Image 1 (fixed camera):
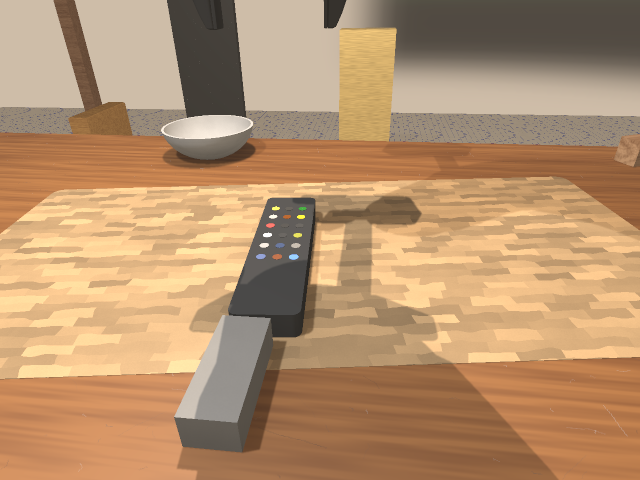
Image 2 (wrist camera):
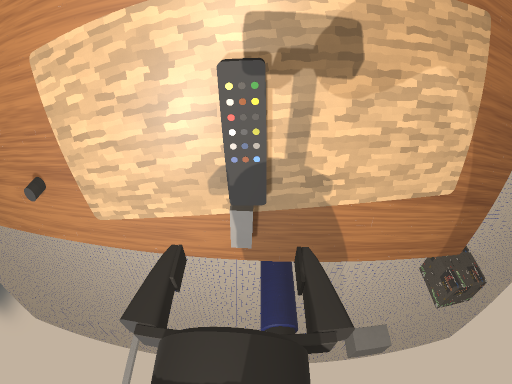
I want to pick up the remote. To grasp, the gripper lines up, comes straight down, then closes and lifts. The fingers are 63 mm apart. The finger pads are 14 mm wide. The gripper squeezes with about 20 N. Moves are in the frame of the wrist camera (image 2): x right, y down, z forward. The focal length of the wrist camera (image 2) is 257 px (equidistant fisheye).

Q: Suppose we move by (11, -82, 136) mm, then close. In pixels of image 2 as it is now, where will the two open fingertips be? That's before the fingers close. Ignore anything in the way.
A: (228, 148) and (286, 149)

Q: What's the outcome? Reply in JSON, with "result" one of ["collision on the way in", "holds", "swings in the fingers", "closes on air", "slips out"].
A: {"result": "collision on the way in"}

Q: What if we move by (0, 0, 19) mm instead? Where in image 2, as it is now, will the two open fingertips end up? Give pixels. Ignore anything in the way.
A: (192, 245) and (290, 247)

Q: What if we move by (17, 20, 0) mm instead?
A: (214, 286) and (321, 285)
